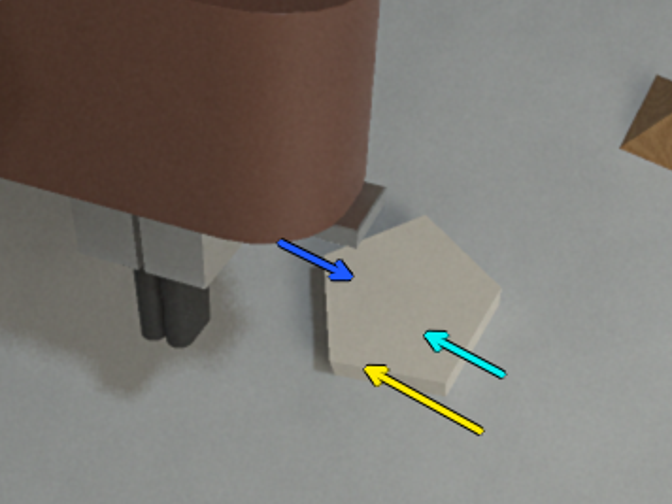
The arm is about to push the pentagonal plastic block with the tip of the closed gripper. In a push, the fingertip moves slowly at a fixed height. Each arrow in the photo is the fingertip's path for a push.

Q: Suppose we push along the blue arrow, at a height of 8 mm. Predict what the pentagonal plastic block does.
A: It slides along with almost no turn.
